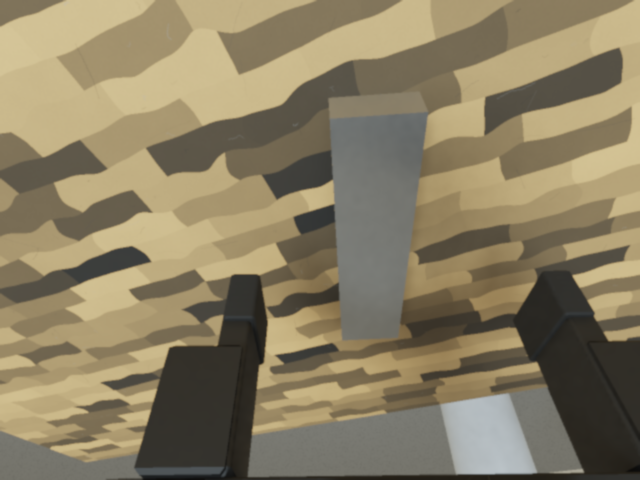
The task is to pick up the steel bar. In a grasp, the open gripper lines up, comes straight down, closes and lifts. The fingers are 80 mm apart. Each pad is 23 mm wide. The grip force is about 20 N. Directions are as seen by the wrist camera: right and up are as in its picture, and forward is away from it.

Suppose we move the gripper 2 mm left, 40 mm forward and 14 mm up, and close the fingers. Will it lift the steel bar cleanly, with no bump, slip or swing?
No.

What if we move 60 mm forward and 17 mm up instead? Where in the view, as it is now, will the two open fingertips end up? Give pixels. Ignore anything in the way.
(282, 243) and (457, 242)
